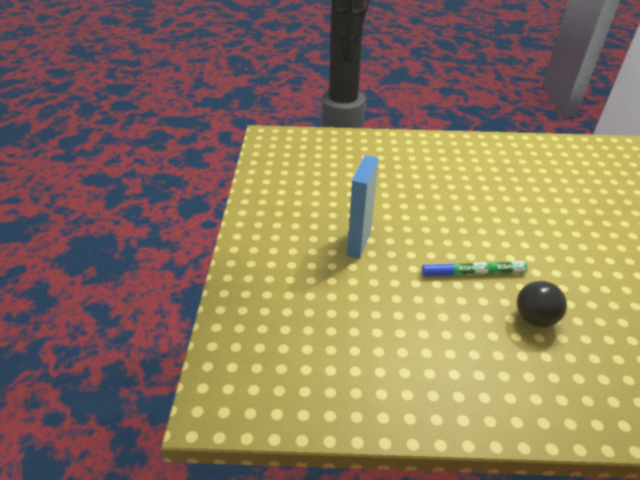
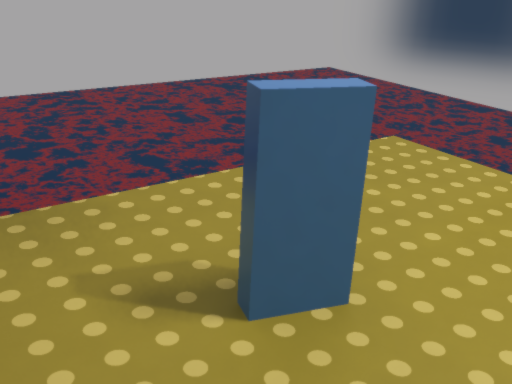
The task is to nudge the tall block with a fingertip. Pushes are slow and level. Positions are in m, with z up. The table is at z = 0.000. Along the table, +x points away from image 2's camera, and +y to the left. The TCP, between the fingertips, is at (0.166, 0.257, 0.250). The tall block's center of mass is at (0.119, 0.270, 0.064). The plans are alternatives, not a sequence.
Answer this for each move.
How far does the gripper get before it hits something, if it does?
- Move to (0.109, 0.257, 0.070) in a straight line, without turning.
About 0.127 m
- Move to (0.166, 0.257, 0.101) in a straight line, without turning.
All the way
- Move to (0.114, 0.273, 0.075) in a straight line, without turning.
About 0.127 m
